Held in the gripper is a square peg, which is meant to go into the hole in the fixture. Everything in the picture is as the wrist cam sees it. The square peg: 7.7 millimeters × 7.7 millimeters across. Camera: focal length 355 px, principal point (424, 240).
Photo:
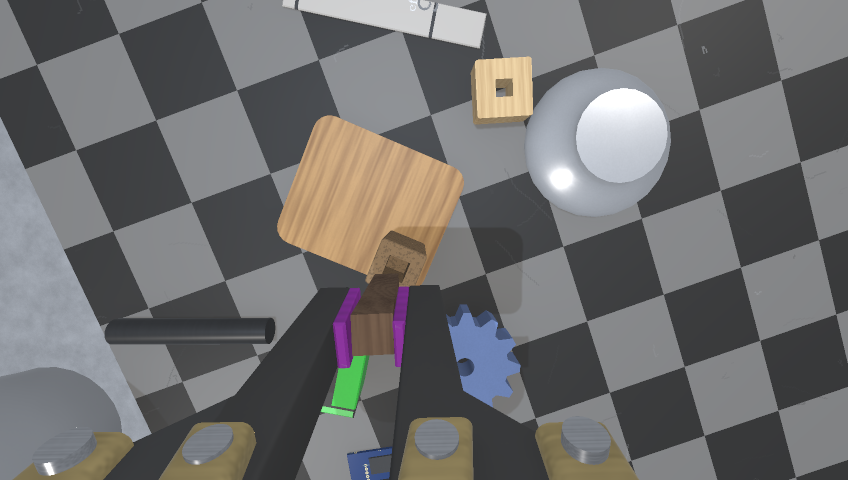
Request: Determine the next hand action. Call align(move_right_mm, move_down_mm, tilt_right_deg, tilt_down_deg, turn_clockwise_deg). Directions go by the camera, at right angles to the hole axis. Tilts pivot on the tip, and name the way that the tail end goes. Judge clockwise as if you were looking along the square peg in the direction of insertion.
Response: align(1.3, -0.4, -2, 3, 24)

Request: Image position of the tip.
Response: (387, 285)

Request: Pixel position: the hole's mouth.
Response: (395, 269)

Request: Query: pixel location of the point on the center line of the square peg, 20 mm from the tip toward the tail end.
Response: (383, 299)

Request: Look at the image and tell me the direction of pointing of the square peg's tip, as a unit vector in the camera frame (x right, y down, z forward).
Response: [-0.05, -0.05, 1.00]

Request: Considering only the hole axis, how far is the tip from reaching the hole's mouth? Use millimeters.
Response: Can't tell exactly when looking along the axis: roughly 15 to 30 mm. A side view would settle it.

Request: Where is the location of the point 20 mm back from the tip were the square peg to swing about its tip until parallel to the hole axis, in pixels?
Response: (380, 303)

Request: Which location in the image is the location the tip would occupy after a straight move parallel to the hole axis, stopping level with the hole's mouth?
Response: (392, 270)

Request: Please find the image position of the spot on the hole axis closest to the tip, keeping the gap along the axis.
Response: (390, 284)

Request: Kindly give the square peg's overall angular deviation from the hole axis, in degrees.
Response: 4
